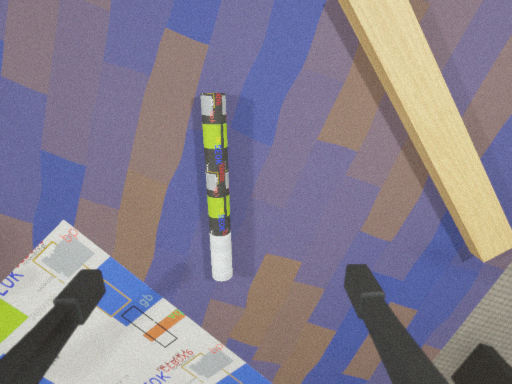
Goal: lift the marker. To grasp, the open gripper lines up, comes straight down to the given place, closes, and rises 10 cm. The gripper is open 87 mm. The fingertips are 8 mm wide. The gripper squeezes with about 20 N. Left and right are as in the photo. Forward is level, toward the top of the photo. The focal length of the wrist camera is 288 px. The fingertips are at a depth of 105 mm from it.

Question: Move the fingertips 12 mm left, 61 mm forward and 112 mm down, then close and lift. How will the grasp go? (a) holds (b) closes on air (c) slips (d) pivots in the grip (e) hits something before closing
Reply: a

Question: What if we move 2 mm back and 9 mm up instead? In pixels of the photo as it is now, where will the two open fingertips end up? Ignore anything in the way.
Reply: (93, 303) and (351, 297)

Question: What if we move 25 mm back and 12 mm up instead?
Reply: (101, 362) and (347, 356)

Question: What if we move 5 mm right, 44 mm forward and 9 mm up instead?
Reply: (80, 171) and (389, 167)
